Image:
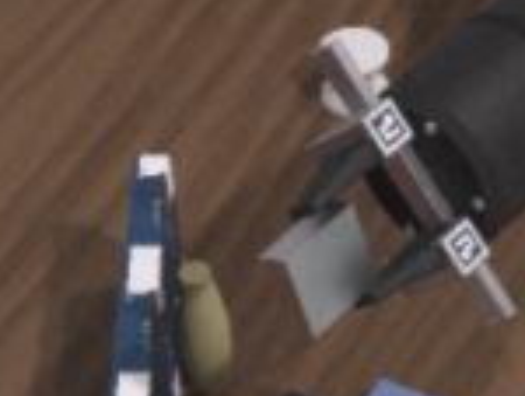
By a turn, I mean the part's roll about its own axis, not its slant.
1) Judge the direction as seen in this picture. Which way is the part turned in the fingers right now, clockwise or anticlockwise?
Clockwise

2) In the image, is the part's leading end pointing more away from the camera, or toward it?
Toward

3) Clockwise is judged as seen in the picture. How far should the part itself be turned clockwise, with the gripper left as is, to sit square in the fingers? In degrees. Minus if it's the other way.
-24

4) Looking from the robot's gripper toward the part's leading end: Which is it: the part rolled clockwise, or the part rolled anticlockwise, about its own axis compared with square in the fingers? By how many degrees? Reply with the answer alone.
24 degrees anticlockwise
